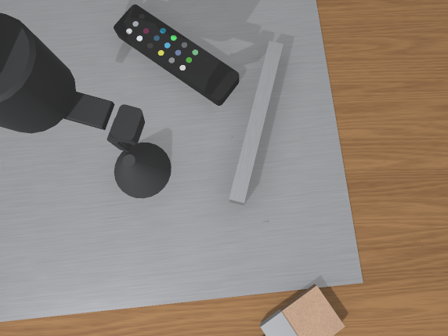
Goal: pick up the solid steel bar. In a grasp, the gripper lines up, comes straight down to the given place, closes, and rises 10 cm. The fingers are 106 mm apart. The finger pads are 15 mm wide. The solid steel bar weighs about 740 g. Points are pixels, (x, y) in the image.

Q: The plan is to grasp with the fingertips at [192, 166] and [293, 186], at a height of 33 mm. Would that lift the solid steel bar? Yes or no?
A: No
